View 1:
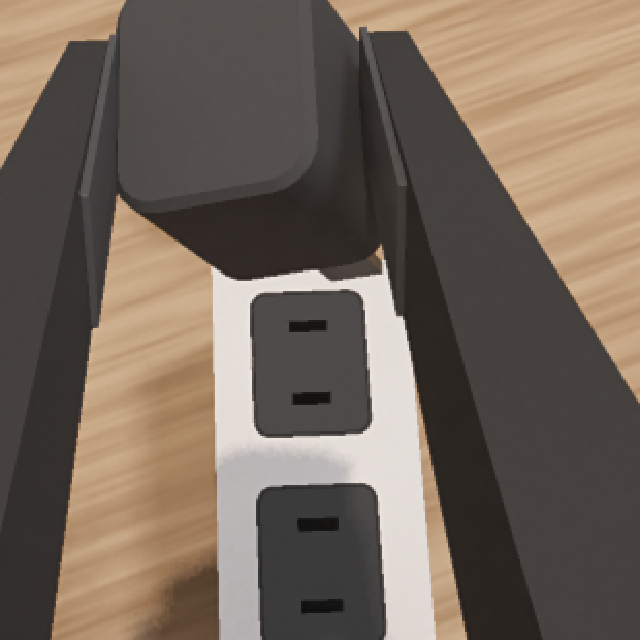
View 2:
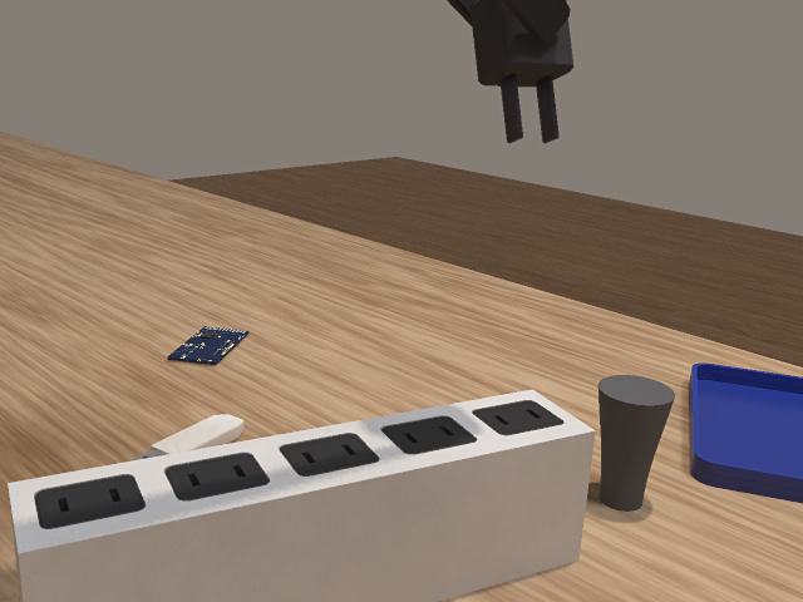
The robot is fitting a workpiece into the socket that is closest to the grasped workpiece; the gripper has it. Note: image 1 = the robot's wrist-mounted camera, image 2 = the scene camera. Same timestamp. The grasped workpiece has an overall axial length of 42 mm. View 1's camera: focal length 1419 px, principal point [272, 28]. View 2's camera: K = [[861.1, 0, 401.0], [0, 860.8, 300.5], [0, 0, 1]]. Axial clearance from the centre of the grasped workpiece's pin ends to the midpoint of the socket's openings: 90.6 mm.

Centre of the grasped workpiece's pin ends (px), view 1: [354, 220]
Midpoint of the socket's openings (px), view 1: [309, 361]
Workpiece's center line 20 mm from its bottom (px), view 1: [293, 160]
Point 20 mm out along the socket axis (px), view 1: [313, 332]
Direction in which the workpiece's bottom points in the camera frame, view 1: [0.36, 0.43, 0.83]
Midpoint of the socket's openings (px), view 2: [517, 416]
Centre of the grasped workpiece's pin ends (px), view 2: [533, 141]
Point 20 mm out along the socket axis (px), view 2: [523, 360]
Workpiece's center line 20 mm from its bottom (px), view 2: [525, 73]
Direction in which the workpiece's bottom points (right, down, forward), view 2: [0.11, 0.99, -0.03]
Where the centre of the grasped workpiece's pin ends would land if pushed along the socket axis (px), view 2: [507, 422]
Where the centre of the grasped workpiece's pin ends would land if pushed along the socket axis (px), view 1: [323, 393]
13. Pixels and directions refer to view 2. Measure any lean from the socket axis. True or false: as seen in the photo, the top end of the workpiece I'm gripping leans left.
True
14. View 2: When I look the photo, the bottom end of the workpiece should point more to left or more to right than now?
left
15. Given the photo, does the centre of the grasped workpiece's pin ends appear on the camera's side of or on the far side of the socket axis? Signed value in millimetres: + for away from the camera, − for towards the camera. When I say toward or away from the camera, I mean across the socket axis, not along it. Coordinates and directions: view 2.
-5
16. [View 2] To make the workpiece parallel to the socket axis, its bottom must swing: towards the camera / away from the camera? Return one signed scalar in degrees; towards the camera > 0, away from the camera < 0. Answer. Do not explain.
-18
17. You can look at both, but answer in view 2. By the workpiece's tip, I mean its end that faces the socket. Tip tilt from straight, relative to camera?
18° toward the camera.
